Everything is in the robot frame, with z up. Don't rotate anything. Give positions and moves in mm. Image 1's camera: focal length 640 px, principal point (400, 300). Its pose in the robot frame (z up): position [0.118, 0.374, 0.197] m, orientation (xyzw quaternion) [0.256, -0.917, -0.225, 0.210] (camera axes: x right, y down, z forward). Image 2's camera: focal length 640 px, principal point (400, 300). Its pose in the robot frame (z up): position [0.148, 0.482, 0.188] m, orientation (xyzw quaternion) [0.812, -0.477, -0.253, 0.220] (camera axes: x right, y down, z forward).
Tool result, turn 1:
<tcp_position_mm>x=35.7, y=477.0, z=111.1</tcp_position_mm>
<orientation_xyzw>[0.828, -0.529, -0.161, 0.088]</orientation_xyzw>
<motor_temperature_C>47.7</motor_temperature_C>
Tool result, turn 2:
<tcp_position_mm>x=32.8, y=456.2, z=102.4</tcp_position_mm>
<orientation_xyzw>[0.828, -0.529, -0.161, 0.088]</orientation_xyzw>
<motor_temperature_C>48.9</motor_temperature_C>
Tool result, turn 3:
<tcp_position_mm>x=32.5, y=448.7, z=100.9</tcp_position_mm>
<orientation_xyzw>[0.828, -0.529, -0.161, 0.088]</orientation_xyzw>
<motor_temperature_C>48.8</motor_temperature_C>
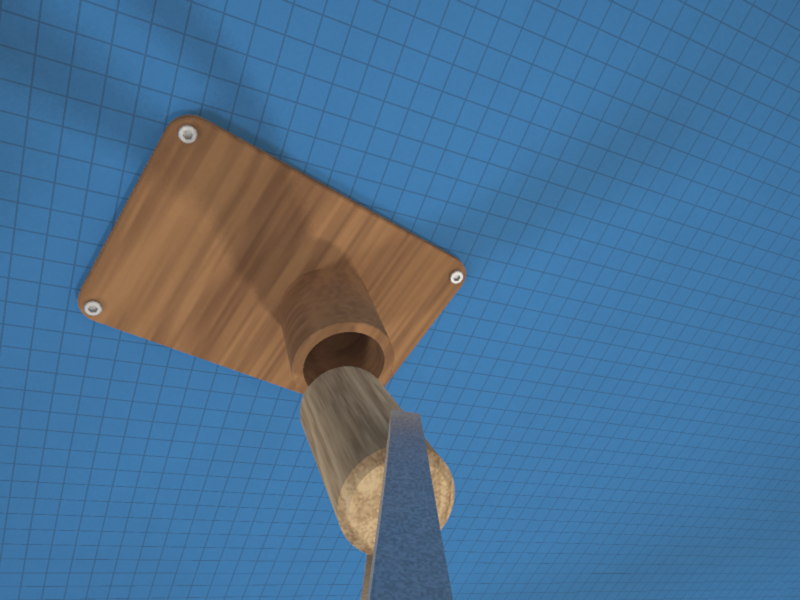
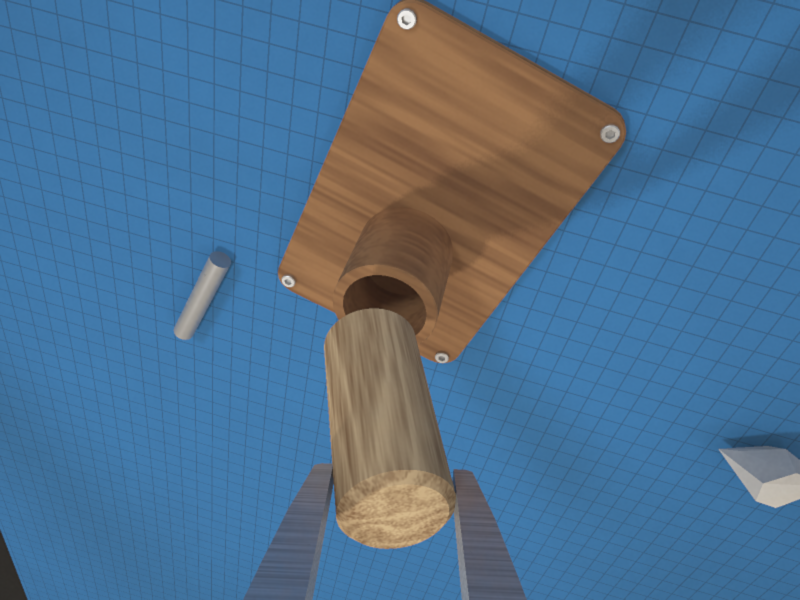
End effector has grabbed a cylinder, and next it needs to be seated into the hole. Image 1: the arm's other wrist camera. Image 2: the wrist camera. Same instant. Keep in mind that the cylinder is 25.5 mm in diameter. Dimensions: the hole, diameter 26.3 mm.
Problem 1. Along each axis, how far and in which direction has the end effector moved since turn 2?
x=-0.3, y=-7.5, z=-1.5
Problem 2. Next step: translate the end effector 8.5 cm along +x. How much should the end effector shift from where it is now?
x=85.0, y=0.0, z=0.0
